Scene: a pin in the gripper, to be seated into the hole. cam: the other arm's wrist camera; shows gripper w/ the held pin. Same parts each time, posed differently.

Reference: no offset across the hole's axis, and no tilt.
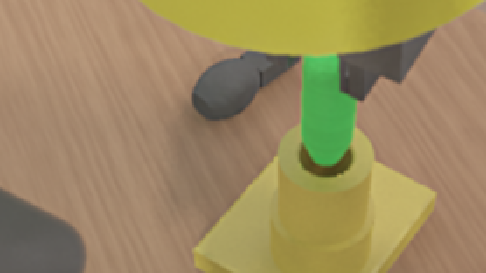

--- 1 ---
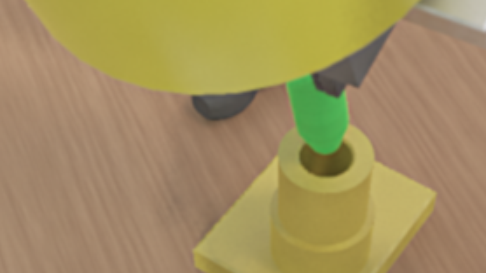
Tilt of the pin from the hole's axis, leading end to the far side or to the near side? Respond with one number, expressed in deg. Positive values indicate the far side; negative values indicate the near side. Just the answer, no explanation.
5

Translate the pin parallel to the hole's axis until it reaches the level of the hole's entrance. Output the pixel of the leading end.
(325, 149)

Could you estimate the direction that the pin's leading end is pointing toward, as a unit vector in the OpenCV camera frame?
[0.12, 0.47, 0.87]

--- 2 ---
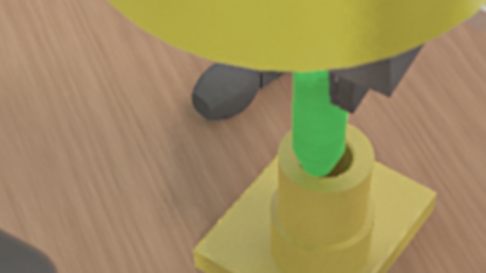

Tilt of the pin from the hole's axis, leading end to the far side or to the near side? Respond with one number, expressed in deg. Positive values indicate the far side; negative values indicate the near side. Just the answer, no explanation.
0

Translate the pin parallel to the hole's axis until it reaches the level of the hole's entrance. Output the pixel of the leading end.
(317, 165)

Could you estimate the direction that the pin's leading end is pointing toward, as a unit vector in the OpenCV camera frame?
[-0.03, 0.55, 0.83]
